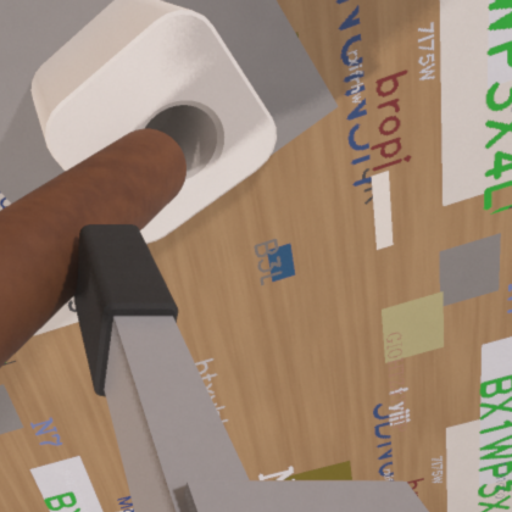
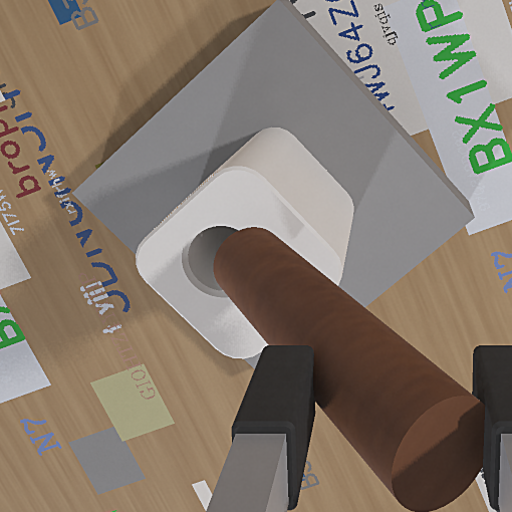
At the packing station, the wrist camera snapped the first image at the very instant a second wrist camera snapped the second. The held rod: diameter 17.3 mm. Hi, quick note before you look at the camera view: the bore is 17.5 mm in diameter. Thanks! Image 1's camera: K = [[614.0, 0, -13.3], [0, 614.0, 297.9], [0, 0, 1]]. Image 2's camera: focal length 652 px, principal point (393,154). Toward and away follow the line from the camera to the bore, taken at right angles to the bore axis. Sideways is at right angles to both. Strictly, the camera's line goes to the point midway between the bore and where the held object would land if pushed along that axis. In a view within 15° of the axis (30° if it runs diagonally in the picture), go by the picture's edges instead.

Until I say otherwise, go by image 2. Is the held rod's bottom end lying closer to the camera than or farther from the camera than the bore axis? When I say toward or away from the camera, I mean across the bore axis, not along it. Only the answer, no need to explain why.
closer
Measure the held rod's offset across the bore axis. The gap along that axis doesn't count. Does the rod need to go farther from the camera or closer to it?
Farther from the camera, by 7.0 mm.
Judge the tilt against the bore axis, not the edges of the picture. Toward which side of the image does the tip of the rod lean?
Left
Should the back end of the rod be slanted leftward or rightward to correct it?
It should be slanted leftward.
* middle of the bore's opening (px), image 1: (179,146)
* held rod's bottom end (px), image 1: (146,169)
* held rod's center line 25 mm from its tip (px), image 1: (100,204)
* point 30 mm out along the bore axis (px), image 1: (224,193)
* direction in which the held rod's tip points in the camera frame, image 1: [0.53, -0.42, 0.74]
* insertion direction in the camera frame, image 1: [0.00, -0.50, 0.87]
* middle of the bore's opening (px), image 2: (221,260)
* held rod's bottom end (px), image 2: (249,261)
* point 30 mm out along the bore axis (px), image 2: (183,317)
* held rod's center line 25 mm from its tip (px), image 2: (291,303)
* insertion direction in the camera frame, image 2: [0.00, -0.23, 0.97]
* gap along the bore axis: 7.6 mm
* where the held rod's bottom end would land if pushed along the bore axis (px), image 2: (256,249)
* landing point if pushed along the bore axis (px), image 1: (138,158)
